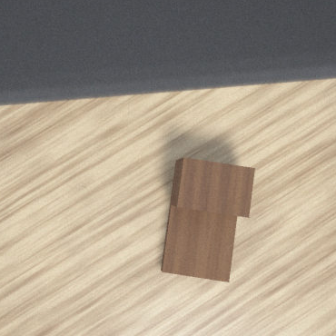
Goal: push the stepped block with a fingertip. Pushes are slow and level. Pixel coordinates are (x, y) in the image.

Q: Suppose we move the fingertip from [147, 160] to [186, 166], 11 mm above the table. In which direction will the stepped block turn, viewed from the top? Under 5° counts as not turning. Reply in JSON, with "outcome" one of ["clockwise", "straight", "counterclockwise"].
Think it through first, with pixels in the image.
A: In the image, it goes mostly right.
The center of mass is at [207, 201].
The push's line passes above the center of mass.
Pushing right, above the center of mass, turns it clockwise.
Answer: {"outcome": "clockwise"}
